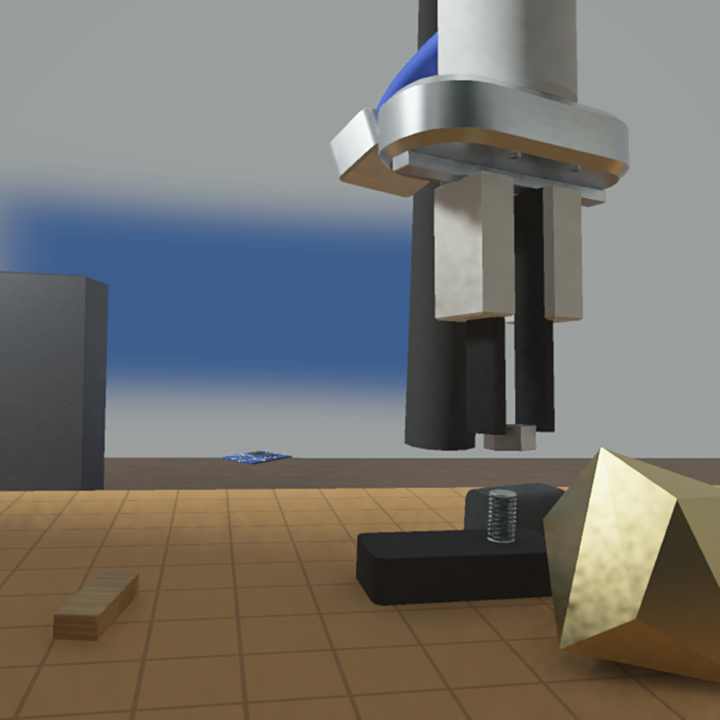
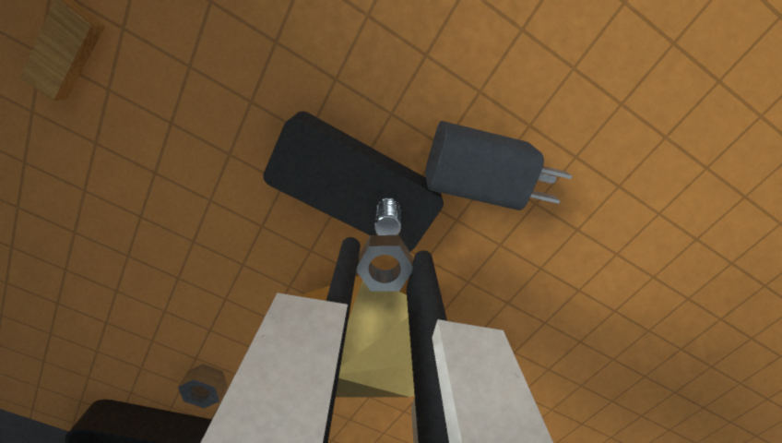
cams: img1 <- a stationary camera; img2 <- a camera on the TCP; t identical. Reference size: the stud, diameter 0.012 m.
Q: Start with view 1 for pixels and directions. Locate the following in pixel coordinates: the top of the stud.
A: [502, 492]
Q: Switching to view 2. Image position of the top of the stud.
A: [387, 228]
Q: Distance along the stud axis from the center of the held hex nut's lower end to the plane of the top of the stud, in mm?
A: 19.4 mm
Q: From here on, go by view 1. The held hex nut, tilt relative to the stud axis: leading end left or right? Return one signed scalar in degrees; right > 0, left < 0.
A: 3
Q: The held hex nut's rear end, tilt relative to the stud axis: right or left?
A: left
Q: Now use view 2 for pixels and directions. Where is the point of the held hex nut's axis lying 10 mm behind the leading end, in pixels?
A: [384, 268]
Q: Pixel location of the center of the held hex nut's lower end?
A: [385, 256]
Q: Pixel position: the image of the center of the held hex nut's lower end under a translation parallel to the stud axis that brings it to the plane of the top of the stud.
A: [386, 233]
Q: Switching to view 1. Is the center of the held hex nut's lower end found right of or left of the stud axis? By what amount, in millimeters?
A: 2.0 mm right
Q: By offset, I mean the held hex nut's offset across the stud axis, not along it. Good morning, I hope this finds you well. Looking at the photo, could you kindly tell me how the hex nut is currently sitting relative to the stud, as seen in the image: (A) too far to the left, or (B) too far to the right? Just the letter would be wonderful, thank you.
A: B
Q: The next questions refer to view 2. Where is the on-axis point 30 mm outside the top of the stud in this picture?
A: [385, 265]
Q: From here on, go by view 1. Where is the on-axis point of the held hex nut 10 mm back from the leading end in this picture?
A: [509, 425]
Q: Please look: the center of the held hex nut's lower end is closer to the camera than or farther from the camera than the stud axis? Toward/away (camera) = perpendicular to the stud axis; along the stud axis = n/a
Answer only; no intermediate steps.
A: closer
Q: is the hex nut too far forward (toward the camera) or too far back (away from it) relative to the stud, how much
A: too far forward, 2.1 mm
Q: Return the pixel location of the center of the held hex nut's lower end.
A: [509, 449]
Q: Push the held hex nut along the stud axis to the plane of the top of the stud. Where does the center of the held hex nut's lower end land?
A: [507, 493]
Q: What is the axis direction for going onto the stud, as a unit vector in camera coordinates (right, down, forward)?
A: [-0.04, 1.00, 0.04]
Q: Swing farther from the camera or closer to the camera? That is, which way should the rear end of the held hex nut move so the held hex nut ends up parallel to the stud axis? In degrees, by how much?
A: 4° closer
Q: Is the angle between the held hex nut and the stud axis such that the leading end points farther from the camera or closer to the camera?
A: closer
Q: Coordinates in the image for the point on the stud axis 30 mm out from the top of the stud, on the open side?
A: [506, 423]
